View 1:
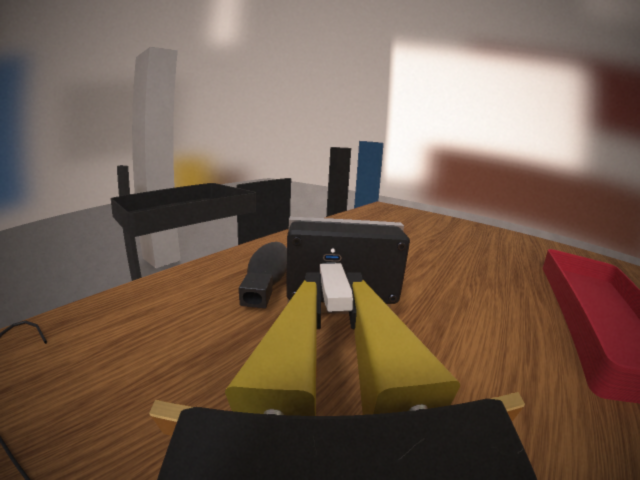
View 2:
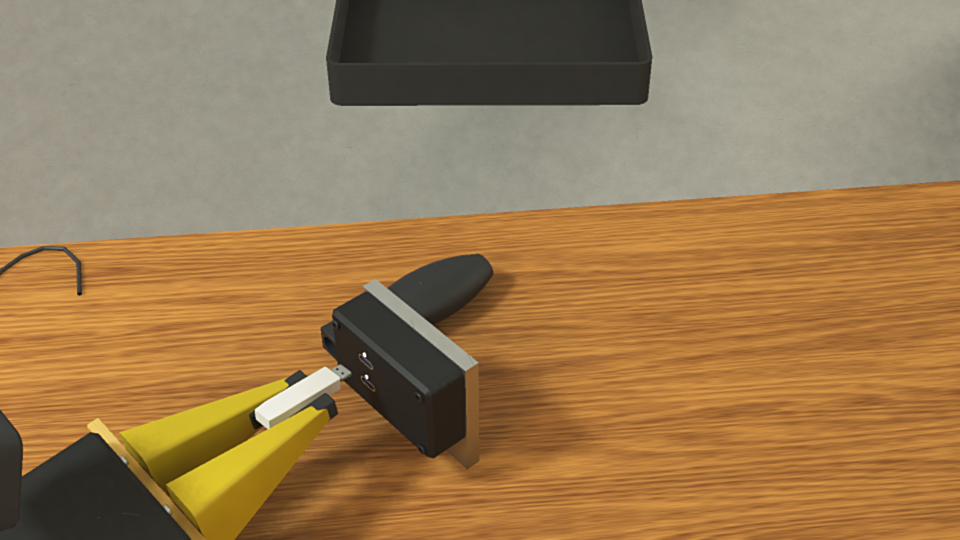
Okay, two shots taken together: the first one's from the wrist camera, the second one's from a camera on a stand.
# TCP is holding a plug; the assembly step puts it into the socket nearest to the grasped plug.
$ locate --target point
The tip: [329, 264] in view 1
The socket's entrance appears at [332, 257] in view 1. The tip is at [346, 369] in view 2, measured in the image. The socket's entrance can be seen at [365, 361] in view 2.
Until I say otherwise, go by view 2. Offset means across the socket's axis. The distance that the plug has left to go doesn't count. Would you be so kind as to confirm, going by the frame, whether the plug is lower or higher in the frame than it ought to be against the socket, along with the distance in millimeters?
Higher, 1.4 mm
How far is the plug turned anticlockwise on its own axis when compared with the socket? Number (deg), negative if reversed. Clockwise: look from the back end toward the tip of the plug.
3.0
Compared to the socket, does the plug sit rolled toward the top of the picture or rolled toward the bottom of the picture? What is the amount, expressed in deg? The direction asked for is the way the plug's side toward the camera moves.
Up, 3.0°
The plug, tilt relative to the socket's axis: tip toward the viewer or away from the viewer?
Away
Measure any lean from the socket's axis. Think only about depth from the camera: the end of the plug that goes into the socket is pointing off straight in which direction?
Away from the camera
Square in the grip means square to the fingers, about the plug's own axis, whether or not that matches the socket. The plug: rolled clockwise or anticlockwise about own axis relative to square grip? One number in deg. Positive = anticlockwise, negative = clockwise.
0.2
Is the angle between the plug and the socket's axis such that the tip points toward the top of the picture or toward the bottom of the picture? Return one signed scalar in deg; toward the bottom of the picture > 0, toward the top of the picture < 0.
0.1
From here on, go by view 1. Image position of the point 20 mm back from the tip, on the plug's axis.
[333, 279]
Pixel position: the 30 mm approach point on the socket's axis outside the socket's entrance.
[335, 282]
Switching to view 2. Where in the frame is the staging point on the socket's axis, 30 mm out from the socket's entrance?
[309, 395]
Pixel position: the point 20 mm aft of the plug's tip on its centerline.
[309, 391]
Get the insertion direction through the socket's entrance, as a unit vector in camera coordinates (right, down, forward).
[0.75, -0.44, 0.49]
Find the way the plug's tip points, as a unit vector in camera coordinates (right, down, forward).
[0.71, -0.41, 0.57]
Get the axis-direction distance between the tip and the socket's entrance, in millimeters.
9.2 mm
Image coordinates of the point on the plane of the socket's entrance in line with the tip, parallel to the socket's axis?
[363, 359]
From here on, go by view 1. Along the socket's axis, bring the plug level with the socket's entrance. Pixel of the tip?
[328, 258]
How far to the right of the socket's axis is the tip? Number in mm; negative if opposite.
-2.0
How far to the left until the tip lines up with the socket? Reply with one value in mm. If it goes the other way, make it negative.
-2.0
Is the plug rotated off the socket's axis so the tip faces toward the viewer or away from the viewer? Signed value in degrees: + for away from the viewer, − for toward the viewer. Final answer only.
3.5
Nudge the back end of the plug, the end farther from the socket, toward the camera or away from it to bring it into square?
Away from it
